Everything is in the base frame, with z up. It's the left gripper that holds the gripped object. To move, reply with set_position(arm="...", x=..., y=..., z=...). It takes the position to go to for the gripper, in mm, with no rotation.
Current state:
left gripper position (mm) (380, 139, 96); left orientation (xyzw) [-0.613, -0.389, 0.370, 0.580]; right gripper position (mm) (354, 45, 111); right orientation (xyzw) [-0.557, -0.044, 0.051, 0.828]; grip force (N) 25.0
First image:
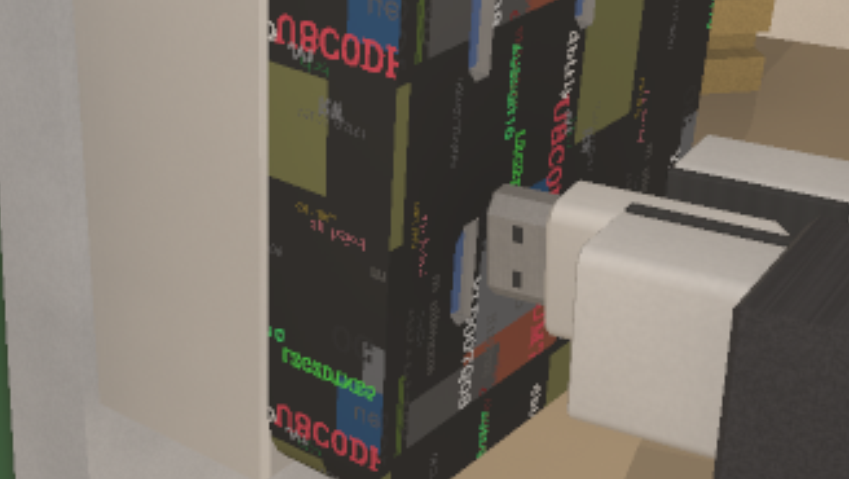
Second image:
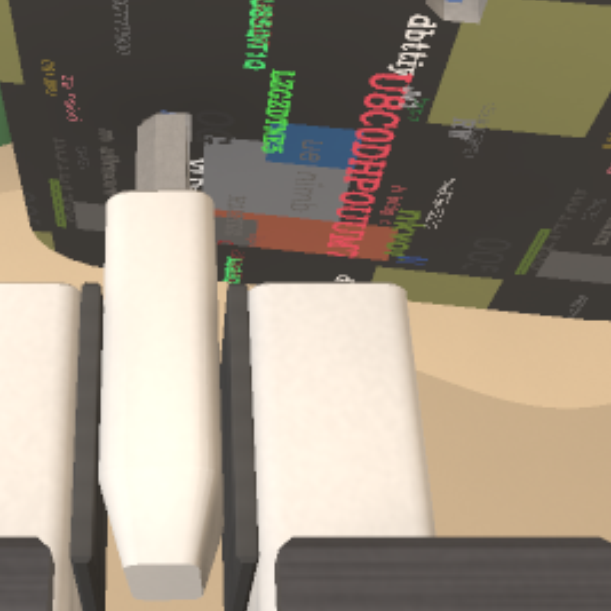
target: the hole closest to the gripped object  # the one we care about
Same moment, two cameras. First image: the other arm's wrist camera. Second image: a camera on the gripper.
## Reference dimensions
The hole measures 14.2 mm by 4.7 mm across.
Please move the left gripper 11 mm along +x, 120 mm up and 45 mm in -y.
set_position(arm="left", x=391, y=94, z=216)
